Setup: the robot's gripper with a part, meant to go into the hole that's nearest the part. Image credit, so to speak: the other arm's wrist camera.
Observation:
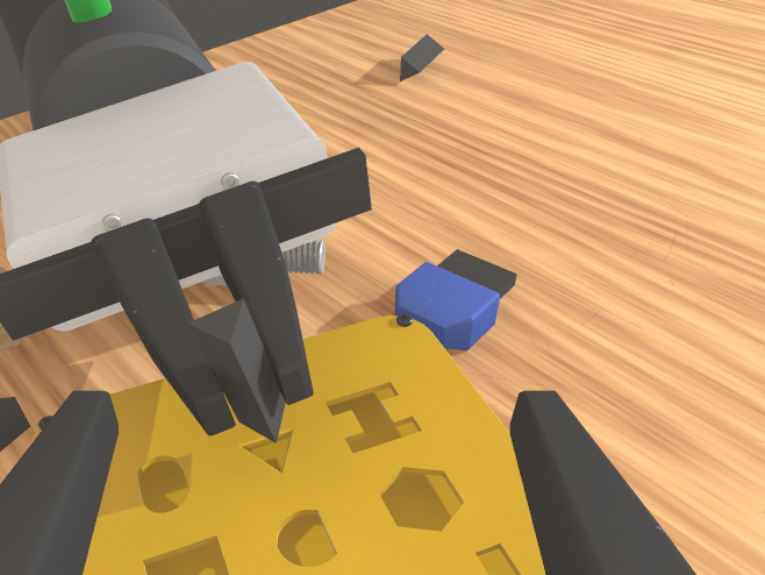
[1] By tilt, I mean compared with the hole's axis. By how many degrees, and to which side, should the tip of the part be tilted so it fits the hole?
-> 10° to the left
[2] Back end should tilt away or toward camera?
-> away
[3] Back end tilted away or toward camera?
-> toward
